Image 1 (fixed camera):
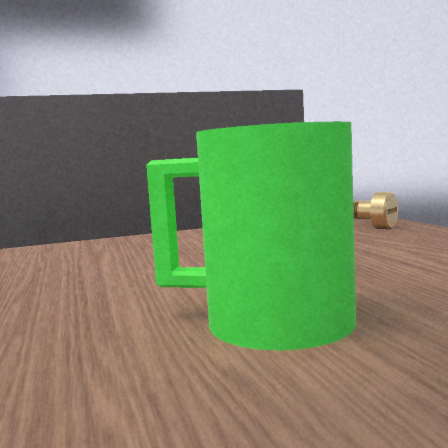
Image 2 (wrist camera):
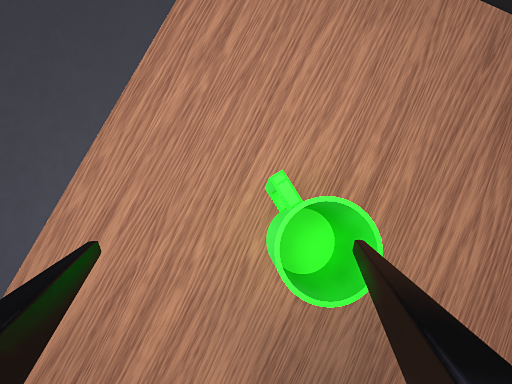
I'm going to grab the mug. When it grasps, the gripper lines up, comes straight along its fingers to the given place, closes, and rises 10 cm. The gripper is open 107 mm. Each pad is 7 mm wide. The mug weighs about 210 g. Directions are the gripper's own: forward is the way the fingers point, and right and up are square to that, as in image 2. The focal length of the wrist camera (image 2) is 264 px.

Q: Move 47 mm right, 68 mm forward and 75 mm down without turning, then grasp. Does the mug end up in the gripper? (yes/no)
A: yes

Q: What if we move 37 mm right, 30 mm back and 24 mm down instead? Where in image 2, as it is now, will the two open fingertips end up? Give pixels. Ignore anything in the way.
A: (179, 350) and (467, 347)

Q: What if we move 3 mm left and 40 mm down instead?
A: (116, 310) and (332, 308)

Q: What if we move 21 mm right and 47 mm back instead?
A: (91, 363) and (490, 358)
